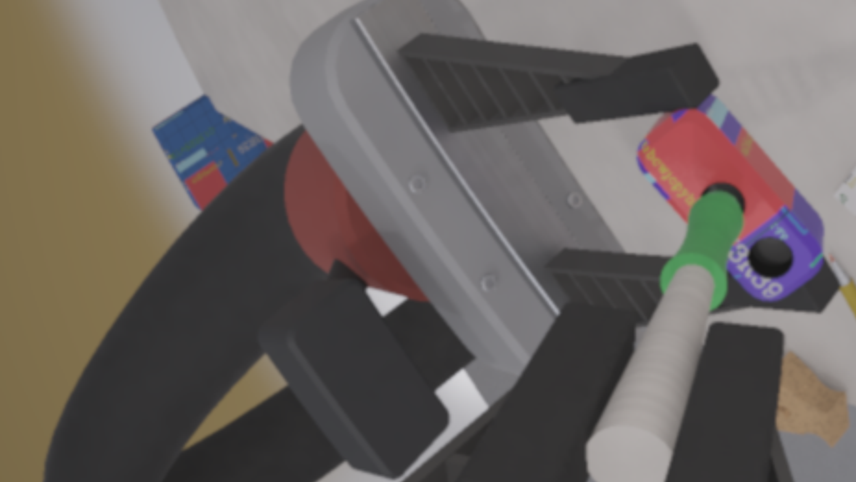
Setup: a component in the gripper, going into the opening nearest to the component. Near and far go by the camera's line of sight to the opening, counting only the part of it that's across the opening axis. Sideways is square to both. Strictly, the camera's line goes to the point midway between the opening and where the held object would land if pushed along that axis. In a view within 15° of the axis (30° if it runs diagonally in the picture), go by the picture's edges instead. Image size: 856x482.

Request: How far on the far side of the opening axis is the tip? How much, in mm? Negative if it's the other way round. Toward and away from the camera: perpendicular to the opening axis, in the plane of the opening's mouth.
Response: -0.1
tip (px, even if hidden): (720, 208)
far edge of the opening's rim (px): (715, 223)
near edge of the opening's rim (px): (729, 184)
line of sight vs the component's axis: 22°
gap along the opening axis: 2.8 mm
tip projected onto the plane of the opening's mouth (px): (722, 203)
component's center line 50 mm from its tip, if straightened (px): (673, 340)
